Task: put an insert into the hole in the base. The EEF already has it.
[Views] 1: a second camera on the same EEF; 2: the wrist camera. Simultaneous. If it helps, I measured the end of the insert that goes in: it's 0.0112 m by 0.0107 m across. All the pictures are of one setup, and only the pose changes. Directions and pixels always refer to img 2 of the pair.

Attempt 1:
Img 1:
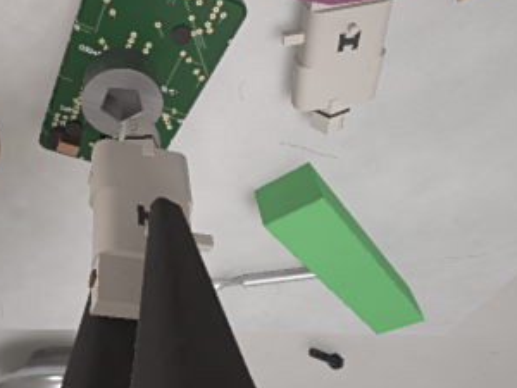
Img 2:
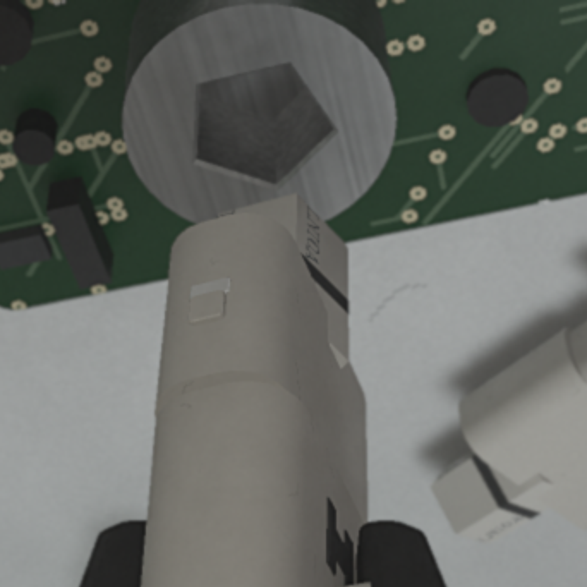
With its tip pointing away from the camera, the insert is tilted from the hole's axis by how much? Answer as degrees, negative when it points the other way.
-2.7
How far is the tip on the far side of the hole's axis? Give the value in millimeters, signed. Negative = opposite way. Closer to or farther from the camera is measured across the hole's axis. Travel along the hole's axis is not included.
5
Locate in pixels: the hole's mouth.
[259, 127]

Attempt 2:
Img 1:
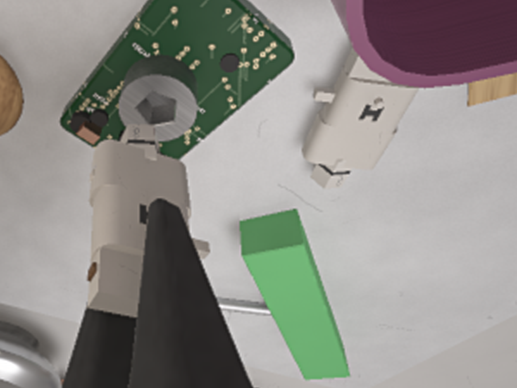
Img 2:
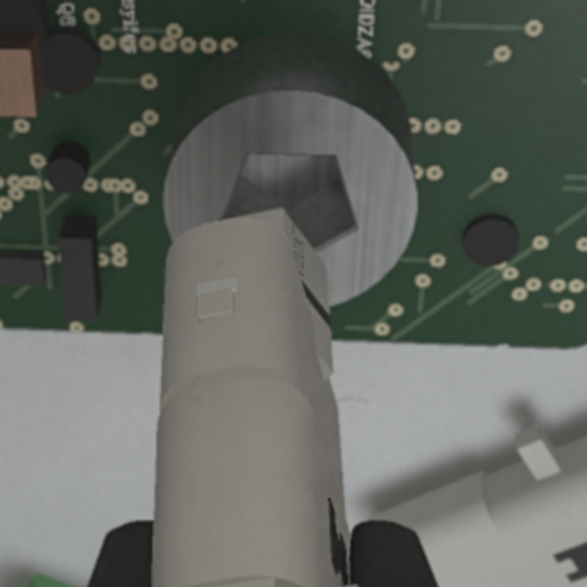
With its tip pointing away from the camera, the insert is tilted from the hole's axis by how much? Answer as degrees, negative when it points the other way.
-6.0
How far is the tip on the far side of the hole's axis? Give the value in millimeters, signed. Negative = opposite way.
-3
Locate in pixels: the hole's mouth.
[289, 207]
